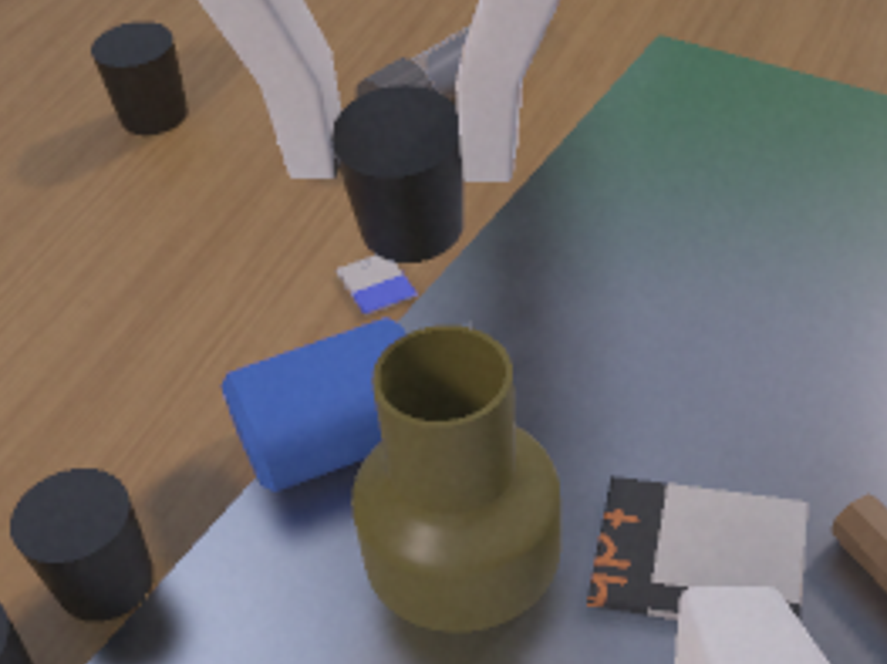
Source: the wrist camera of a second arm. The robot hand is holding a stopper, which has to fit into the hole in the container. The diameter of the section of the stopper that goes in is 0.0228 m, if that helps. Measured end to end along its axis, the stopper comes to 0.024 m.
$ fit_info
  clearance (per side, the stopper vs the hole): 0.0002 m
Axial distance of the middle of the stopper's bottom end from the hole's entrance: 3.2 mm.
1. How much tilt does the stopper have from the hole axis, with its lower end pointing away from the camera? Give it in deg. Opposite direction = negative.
+7.1
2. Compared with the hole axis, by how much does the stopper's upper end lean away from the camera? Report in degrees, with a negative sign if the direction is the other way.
-7.1
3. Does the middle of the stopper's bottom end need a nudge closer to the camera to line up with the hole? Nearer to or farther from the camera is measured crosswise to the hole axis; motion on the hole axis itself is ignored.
yes
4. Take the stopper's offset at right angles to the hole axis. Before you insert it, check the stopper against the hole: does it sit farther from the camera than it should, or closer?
Farther
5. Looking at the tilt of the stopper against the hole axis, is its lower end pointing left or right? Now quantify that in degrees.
1.7° right
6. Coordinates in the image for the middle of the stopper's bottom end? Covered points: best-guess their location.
[412, 223]
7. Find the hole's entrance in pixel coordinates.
[442, 374]
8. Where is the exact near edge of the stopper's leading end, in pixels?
[417, 262]
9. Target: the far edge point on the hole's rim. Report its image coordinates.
[436, 330]
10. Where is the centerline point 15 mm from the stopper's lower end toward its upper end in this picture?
[402, 167]
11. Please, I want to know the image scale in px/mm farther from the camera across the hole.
3.9
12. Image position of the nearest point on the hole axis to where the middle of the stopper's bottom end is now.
[440, 361]
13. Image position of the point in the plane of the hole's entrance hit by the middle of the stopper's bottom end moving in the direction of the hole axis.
[413, 236]
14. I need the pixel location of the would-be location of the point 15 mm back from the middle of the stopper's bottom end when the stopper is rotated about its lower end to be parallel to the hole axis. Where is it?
[404, 160]
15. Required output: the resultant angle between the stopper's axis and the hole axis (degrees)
7.3
